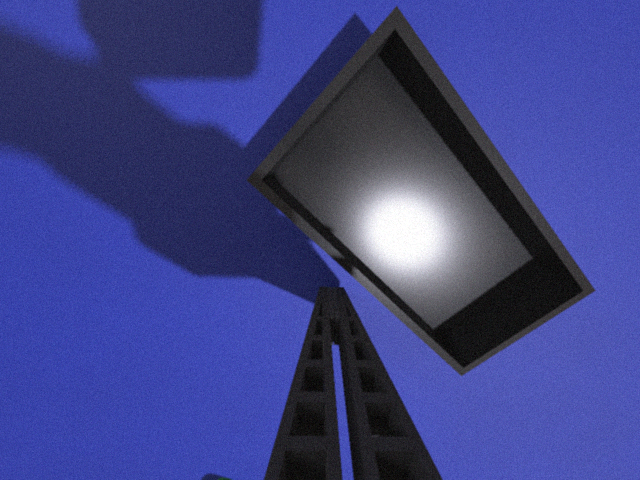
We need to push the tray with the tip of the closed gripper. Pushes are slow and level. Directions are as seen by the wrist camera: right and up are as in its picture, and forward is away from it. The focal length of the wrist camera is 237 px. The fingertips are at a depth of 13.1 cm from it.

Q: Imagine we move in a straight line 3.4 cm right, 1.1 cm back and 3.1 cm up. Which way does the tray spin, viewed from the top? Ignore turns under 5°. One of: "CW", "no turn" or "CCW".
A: no turn

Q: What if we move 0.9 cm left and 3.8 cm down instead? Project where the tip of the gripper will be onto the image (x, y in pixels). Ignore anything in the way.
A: [314, 367]

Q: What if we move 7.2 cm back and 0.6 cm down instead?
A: [344, 393]
